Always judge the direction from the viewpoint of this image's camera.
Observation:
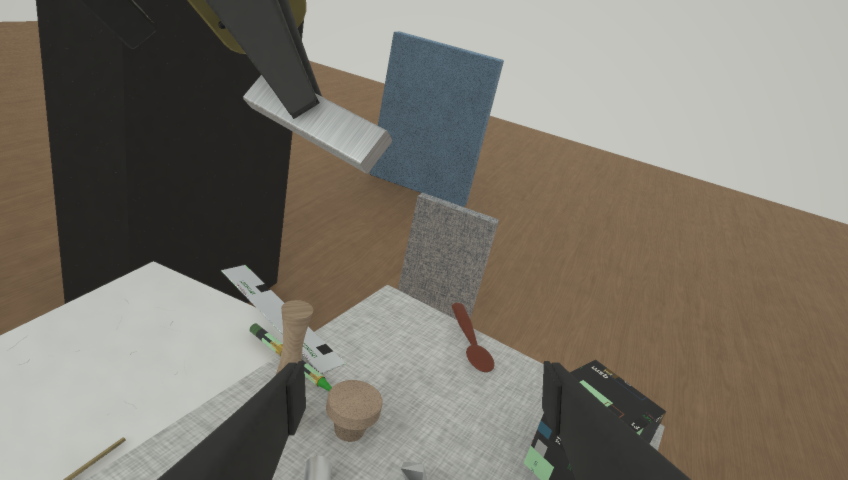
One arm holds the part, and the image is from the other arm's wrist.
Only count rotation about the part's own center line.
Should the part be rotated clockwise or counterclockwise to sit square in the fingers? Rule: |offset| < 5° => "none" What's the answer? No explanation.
none
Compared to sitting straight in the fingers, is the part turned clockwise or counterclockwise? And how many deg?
clockwise, 0.6°
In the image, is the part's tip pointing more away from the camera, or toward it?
toward
